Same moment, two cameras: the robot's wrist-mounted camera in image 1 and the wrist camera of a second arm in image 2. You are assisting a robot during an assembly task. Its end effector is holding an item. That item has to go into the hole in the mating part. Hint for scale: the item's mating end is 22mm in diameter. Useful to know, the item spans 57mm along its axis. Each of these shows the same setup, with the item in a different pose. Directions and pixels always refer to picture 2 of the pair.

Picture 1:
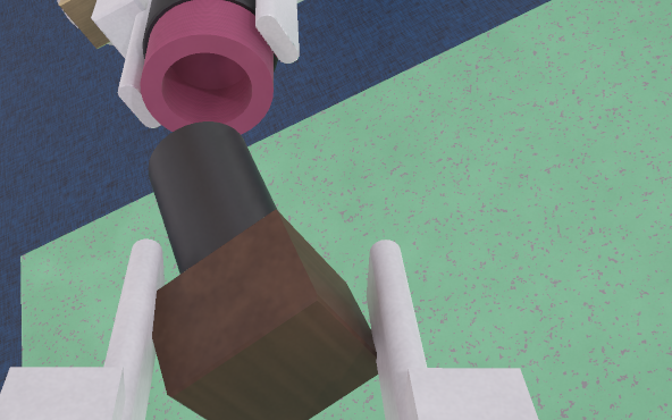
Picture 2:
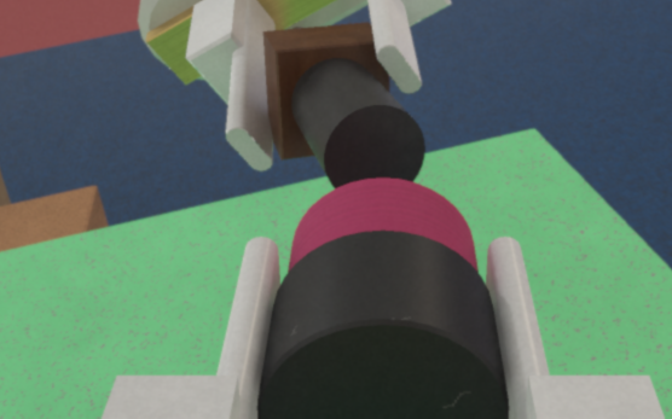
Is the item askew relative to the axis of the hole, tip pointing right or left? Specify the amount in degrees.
16° right
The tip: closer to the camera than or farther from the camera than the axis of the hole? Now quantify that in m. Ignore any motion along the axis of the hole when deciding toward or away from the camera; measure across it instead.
0.003 m closer
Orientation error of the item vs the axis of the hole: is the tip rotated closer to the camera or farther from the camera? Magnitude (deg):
9° closer
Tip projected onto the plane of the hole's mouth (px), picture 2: (374, 243)
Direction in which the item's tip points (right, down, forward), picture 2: [0.28, 0.26, -0.92]

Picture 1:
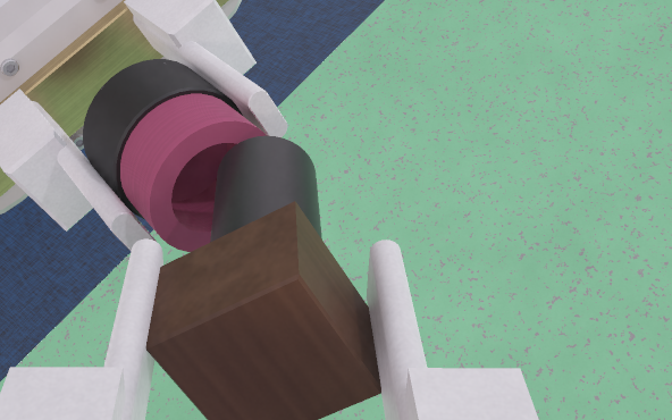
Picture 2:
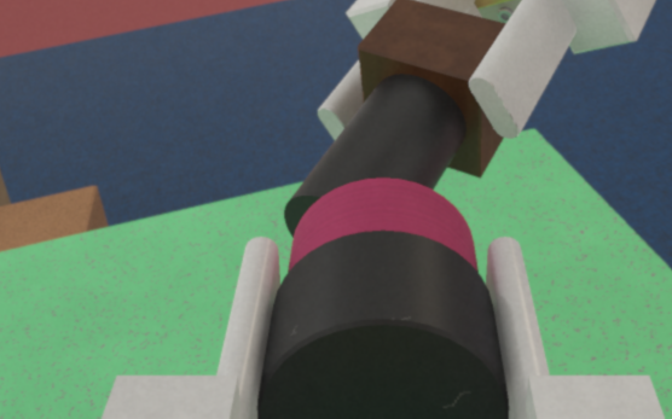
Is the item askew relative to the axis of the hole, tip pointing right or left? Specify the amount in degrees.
27° left
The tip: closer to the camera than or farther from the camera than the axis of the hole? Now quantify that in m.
0.002 m farther
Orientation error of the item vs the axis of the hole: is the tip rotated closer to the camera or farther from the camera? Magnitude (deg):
18° farther
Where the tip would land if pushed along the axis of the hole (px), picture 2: (331, 262)
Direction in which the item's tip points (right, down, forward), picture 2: [-0.46, 0.59, -0.66]

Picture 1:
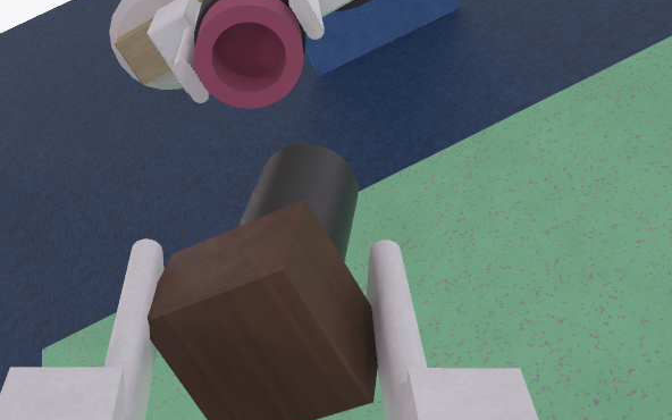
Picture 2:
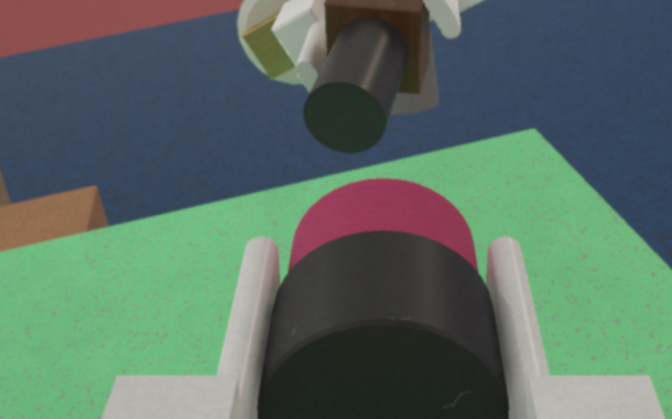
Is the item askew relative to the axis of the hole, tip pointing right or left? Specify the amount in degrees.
11° left
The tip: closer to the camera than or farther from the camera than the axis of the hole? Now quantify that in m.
0.013 m farther
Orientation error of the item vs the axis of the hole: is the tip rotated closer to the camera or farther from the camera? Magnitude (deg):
5° farther
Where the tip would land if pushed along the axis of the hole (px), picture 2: (328, 308)
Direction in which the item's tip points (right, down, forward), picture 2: [-0.19, 0.49, -0.85]

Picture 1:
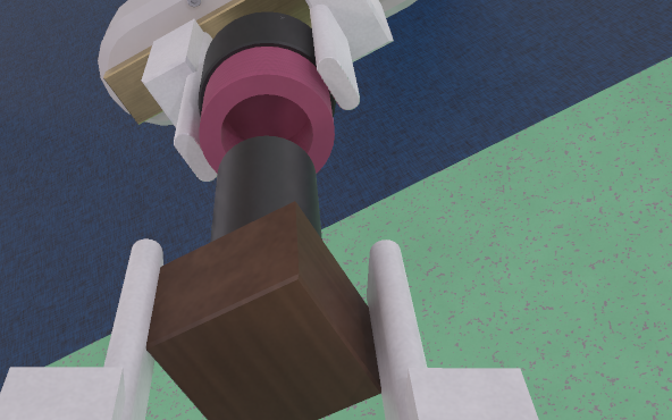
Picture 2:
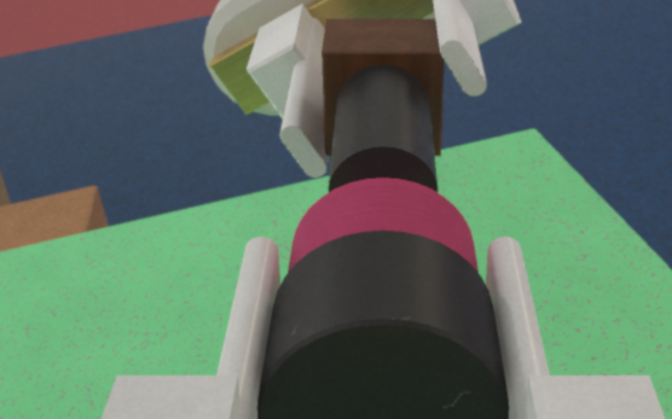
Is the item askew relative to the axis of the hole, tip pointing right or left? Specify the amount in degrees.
0°
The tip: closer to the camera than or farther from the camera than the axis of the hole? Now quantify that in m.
0.000 m
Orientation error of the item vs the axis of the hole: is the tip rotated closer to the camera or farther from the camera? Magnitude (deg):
0°
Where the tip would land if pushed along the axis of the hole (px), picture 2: (383, 255)
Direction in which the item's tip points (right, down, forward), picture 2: [0.00, 0.43, -0.91]

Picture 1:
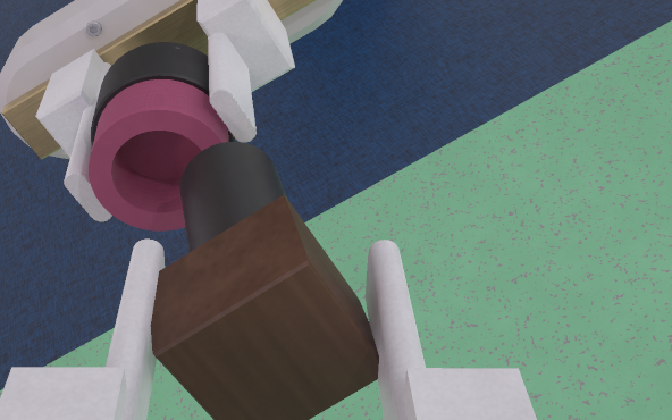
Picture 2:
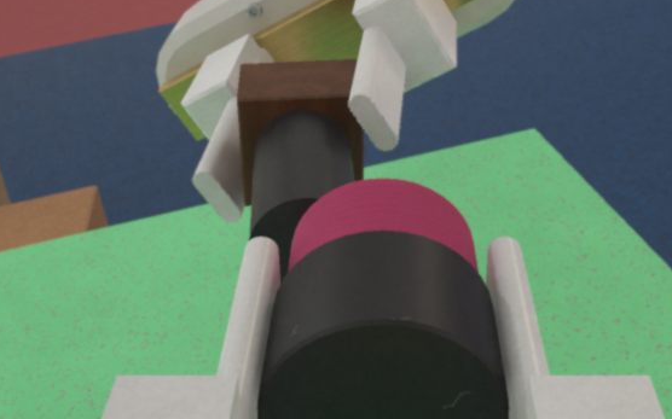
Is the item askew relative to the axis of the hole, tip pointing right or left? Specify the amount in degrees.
6° right
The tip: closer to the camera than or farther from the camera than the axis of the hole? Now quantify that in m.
0.007 m farther
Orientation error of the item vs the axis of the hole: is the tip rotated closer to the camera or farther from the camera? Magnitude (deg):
2° closer
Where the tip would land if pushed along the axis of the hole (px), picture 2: (301, 282)
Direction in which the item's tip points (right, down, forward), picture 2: [0.10, 0.40, -0.91]
